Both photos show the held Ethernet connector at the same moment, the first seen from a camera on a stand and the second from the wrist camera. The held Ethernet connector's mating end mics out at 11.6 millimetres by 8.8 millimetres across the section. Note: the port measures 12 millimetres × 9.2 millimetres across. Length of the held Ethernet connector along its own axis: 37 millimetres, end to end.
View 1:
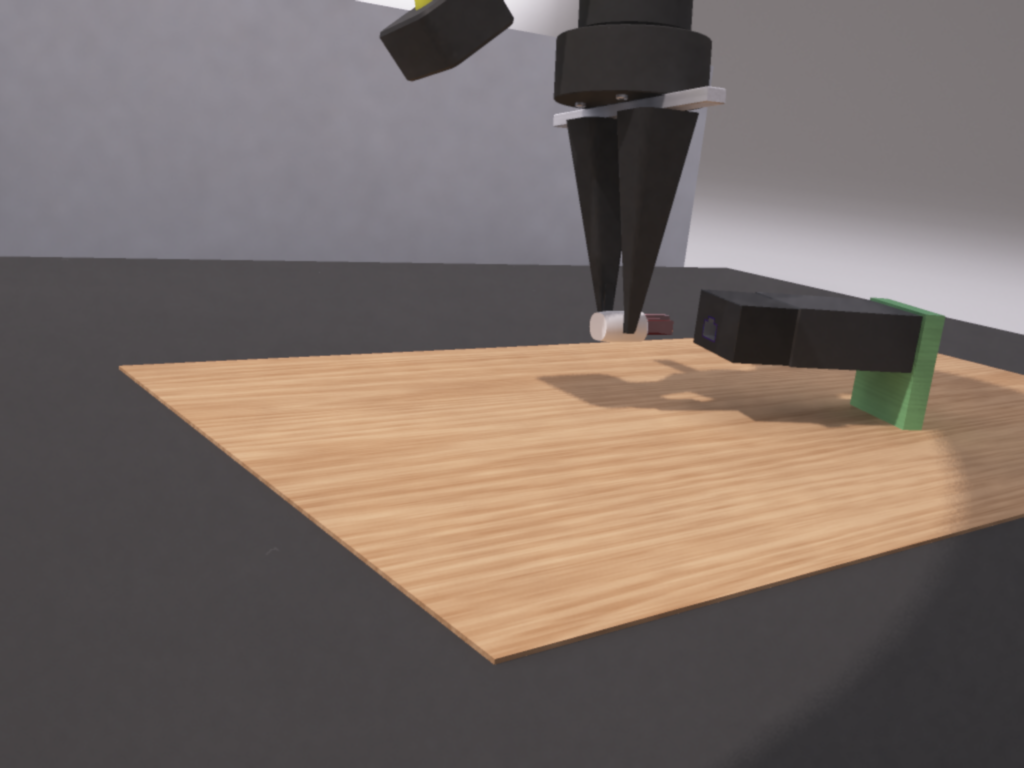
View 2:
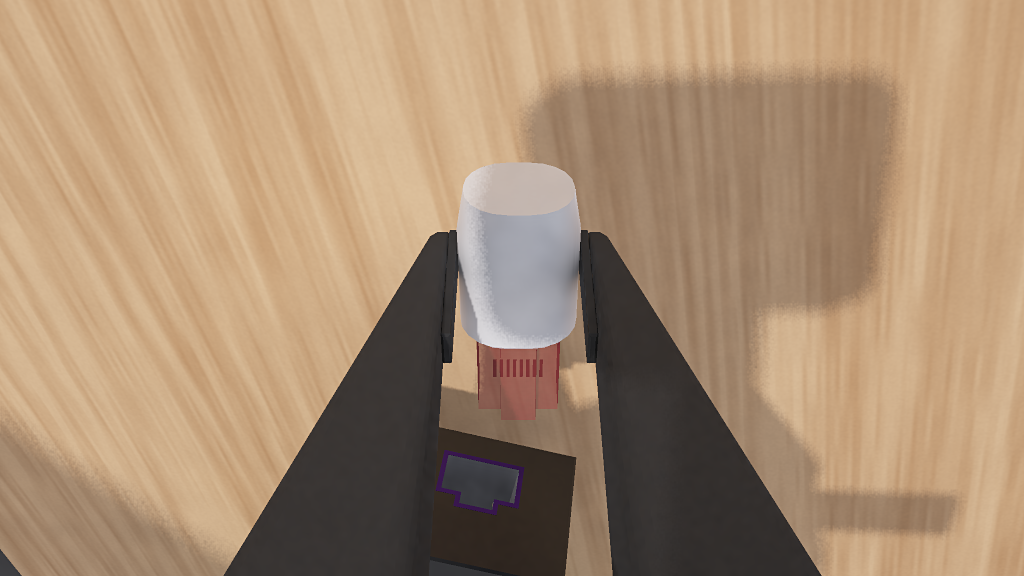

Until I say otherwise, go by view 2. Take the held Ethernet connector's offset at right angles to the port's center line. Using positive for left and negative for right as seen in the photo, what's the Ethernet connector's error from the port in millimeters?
-2.1 mm
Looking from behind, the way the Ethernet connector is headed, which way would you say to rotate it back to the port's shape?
Clockwise.
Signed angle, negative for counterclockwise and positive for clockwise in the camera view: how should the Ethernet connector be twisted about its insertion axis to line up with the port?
7°
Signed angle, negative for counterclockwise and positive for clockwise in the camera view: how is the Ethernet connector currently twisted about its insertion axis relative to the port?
-7°
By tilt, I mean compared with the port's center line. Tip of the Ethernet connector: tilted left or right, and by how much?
Right by 11°
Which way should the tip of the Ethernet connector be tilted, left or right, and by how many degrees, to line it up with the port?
Left, 11 degrees
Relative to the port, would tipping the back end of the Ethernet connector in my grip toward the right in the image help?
Yes
